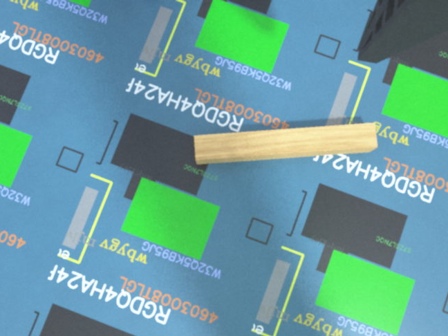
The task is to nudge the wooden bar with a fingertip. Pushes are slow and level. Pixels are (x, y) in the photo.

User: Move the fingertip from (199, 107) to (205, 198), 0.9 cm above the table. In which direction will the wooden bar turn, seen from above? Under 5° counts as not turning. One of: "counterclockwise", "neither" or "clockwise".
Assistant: counterclockwise
